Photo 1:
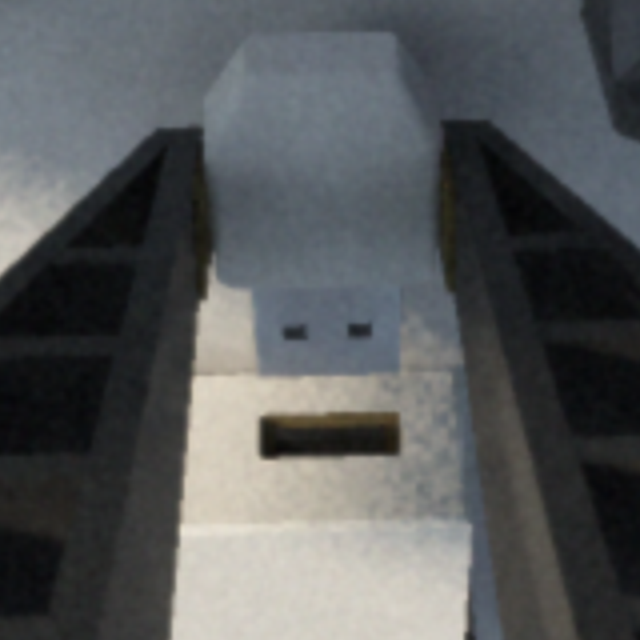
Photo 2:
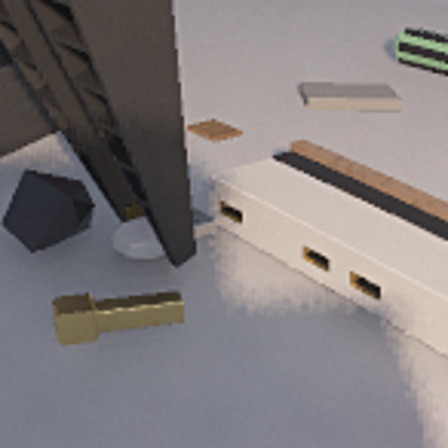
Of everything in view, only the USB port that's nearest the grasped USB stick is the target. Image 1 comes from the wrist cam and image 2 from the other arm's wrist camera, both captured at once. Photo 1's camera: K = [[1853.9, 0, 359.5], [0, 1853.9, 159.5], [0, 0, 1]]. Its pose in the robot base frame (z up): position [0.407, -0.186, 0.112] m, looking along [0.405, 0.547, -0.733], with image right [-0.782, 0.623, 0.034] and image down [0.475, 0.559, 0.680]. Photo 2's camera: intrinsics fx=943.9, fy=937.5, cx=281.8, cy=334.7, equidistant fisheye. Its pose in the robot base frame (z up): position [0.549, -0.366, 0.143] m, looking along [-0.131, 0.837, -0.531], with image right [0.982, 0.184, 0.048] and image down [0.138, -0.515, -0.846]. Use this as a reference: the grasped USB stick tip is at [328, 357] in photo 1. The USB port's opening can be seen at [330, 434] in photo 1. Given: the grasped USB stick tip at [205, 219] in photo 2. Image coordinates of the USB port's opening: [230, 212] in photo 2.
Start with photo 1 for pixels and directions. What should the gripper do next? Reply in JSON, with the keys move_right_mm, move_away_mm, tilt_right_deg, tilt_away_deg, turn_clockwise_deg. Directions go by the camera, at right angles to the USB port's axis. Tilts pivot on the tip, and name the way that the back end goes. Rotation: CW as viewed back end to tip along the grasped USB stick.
{"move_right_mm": 0.0, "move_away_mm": 0.1, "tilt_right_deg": 0, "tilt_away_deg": 0, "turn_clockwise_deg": 0}
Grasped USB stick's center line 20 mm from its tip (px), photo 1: [323, 182]
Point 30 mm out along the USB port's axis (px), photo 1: [323, 184]
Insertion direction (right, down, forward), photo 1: [0.01, 0.73, 0.68]
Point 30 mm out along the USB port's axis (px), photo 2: [156, 235]
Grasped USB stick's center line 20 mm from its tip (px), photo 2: [155, 235]
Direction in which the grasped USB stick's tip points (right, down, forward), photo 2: [0.75, -0.32, 0.58]
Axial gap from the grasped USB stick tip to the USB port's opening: 10 mm
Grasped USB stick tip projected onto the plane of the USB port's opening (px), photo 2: [230, 211]
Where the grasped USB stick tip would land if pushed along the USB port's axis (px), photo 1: [330, 435]
